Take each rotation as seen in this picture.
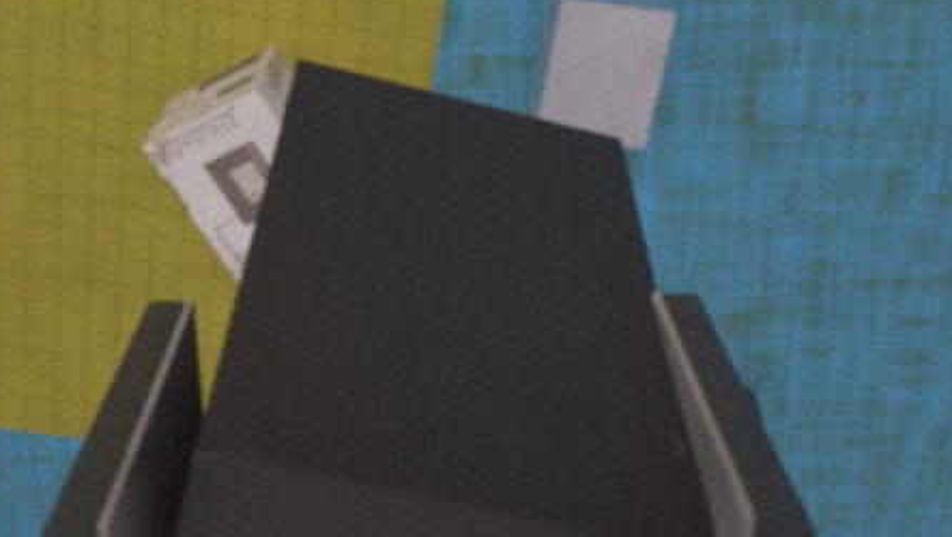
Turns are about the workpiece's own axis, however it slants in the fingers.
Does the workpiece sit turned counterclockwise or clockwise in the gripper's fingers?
Clockwise

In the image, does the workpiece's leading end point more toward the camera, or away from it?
Away
